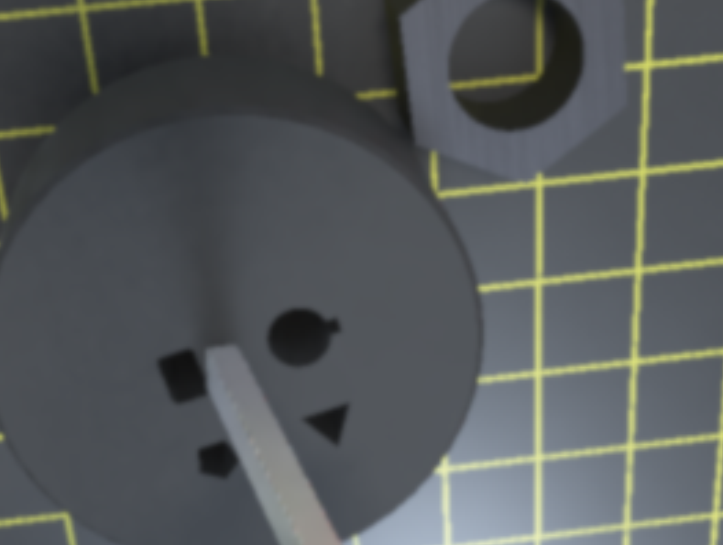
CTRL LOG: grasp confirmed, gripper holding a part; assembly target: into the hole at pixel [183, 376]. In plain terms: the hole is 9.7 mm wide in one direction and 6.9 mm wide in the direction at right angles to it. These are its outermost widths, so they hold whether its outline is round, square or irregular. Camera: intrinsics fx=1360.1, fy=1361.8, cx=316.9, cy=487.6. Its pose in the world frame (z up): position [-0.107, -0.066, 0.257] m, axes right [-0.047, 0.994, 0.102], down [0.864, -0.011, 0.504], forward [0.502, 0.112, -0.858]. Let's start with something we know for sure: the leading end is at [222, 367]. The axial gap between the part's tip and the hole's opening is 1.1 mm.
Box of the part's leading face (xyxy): [206, 344, 238, 390]
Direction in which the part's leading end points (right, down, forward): [-0.30, -0.56, 0.77]
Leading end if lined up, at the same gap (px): [183, 379]
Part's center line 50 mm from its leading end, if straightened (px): [236, 514]
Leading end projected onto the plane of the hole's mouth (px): [222, 364]
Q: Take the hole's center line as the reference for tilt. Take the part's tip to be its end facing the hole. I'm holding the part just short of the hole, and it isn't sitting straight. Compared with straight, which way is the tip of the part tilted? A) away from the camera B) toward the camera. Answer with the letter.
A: B
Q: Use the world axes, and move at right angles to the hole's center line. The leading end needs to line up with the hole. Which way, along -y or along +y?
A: -y
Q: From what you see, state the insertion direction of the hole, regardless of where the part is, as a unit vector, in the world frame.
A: [0.00, 0.00, -1.00]
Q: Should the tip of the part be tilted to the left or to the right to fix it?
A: The tip should be tilted to the right.
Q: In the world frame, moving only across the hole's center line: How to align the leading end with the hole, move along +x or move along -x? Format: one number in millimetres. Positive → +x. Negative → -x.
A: +2.3
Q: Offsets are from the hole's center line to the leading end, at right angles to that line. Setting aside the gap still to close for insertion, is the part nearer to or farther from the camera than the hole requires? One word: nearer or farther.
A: nearer
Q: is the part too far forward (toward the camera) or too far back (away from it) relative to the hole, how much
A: too far forward, 1.9 mm
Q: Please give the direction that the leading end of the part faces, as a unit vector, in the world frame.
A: [-0.08, -0.20, -0.98]
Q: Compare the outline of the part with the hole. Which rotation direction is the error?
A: Clockwise
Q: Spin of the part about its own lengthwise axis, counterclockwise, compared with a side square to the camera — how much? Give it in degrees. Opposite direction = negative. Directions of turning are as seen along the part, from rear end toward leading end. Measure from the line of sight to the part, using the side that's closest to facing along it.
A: -22
